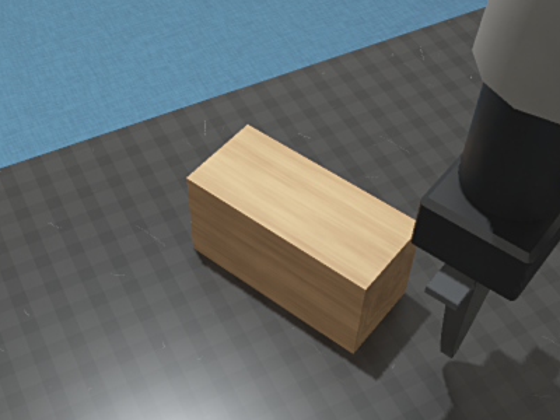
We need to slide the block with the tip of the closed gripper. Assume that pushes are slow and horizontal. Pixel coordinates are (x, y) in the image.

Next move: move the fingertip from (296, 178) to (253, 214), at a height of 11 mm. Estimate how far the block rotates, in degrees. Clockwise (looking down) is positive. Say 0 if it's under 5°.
-22
